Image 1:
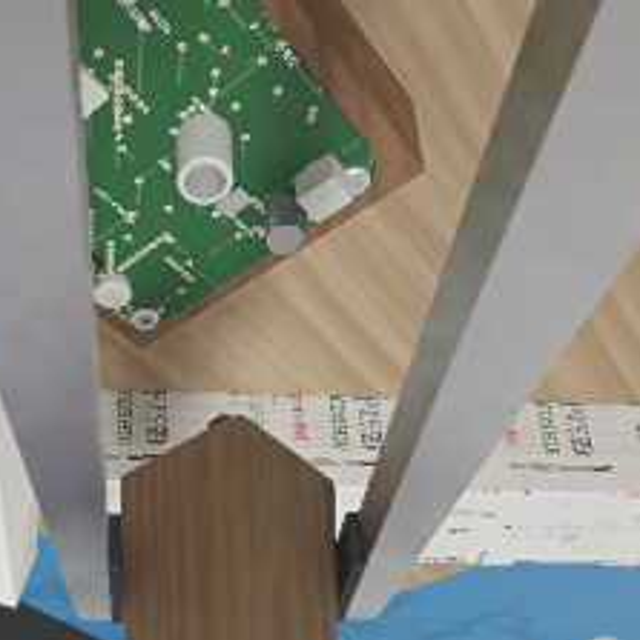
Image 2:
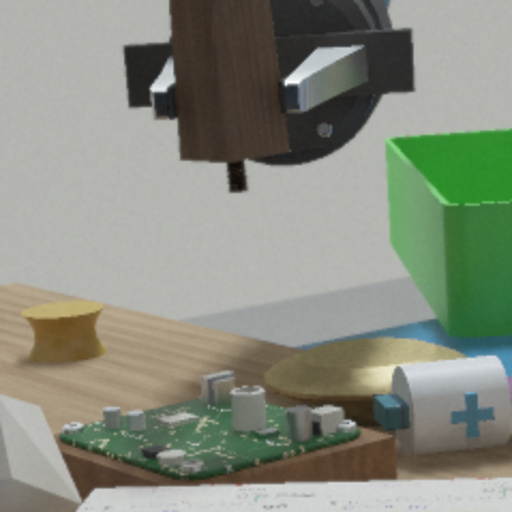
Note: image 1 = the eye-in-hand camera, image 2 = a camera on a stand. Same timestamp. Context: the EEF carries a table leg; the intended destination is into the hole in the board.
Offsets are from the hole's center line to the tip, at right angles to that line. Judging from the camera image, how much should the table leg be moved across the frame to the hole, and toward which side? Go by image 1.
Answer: 2 mm toward the left

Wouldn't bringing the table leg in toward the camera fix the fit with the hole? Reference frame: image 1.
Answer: No

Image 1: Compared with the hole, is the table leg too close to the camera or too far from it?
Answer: Too close

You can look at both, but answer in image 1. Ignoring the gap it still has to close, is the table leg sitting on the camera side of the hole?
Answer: Yes
